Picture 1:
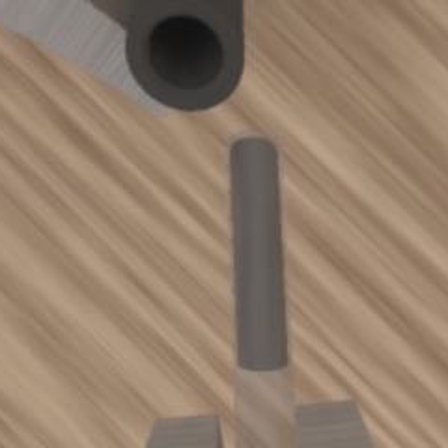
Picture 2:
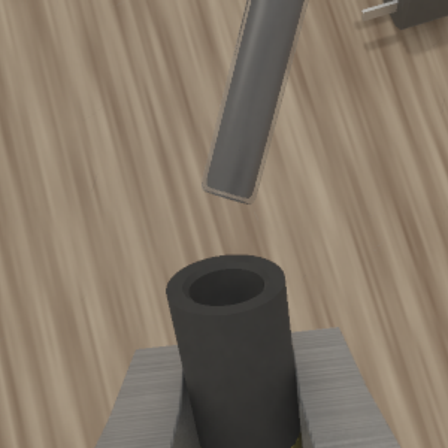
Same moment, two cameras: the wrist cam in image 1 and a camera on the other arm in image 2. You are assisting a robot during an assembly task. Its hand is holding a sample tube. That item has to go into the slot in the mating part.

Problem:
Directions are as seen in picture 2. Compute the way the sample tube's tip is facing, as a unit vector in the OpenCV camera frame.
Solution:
[-0.29, 0.93, 0.21]
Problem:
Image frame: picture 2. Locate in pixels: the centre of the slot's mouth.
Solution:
[226, 282]
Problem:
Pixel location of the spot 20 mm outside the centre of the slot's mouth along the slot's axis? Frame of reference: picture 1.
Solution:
[180, 123]
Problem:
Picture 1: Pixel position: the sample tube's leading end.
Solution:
[253, 143]
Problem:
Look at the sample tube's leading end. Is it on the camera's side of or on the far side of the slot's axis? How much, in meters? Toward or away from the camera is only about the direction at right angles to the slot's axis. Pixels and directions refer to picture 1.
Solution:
far side, 0.0092 m
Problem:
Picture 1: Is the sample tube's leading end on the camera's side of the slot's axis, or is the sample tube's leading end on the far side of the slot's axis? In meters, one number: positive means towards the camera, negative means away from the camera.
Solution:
-0.0092
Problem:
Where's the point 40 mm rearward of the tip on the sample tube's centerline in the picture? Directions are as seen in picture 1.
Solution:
[264, 397]
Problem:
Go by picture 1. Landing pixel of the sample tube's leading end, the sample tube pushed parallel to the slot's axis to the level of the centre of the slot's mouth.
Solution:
[252, 120]
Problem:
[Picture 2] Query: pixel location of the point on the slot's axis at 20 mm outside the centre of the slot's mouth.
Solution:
[204, 148]
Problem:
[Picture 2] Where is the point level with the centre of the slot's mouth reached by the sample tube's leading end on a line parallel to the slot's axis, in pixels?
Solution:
[233, 239]
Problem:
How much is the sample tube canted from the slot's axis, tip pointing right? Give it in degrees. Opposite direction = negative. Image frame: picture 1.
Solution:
-3
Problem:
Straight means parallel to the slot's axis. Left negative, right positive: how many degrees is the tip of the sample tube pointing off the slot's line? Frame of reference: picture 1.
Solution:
-3°
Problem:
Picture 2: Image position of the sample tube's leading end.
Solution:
[227, 197]
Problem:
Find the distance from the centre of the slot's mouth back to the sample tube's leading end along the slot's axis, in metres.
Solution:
0.0072 m
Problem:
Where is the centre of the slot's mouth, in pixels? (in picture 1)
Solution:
[185, 56]
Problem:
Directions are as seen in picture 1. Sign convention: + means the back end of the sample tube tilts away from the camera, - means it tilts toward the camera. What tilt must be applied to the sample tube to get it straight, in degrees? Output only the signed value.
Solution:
-30
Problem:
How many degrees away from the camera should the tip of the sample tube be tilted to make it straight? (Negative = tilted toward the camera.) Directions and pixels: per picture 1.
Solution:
30°
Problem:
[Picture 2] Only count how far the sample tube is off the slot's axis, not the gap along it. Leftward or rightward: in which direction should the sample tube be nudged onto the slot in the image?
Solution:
Leftward
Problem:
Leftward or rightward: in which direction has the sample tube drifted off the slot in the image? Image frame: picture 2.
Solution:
Rightward
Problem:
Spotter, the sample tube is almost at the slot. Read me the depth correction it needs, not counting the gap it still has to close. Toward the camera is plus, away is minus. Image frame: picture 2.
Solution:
+13.5 mm
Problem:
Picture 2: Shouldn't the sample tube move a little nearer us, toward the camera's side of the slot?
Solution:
Yes
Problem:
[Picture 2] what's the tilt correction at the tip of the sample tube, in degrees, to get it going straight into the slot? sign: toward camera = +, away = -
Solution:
-20°
